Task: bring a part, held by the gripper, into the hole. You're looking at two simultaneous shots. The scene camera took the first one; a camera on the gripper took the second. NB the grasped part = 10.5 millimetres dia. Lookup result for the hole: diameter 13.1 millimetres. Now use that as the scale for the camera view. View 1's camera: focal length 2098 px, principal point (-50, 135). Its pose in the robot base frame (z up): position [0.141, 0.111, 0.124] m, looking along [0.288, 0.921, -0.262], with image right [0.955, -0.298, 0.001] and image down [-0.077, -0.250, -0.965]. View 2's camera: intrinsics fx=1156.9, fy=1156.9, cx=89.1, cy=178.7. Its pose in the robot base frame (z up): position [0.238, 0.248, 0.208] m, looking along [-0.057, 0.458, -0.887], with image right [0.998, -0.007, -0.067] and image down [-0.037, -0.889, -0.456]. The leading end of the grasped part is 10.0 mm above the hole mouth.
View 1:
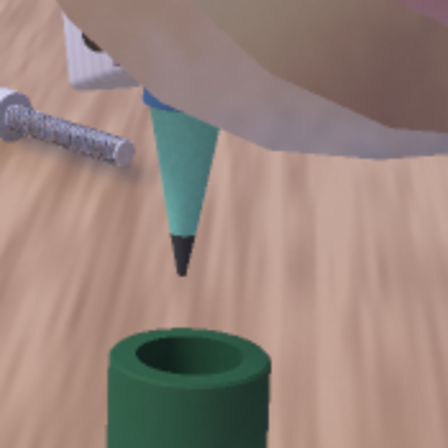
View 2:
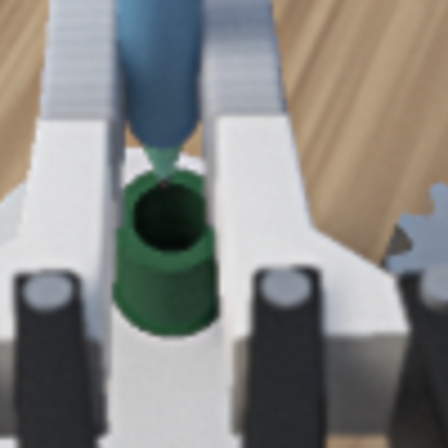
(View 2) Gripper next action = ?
Shift the part 0.10 cm right and 0.10 cm towards the camera. Then guide it straight in.
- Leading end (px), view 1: (181, 274)
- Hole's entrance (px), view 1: (189, 355)
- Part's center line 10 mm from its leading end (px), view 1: (184, 195)
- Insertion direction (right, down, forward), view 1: [0.00, 0.97, 0.26]
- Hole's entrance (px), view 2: (170, 217)
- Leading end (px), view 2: (164, 185)
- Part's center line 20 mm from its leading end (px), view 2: (162, 122)
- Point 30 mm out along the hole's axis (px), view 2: (169, 128)
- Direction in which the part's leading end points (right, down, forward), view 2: [0.07, 0.46, 0.89]
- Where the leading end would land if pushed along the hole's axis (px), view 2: (164, 212)
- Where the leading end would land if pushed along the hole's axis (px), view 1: (179, 353)
